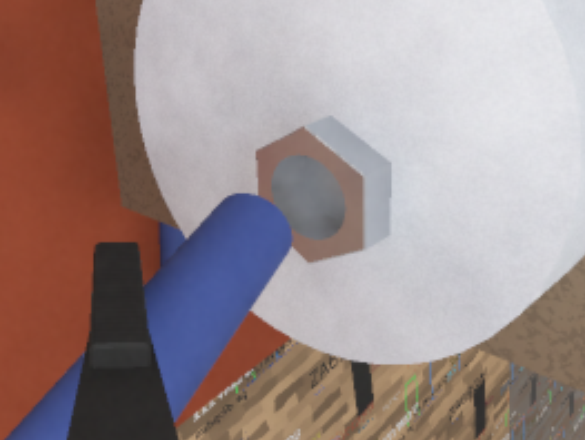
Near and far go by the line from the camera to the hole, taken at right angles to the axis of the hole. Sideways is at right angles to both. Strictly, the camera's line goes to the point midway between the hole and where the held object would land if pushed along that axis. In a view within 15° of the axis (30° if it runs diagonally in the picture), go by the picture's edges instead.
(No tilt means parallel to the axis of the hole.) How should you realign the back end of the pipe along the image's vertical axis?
Tilt it up

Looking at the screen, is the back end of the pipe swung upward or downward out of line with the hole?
downward

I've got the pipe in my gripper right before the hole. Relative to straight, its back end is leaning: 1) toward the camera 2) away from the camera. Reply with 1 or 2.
1

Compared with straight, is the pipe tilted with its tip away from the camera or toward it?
It's tilted with its tip away from the camera.

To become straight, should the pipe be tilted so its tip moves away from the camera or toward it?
It should be tilted so its tip moves toward the camera.

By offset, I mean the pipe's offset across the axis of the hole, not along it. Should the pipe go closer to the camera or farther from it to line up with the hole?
Farther
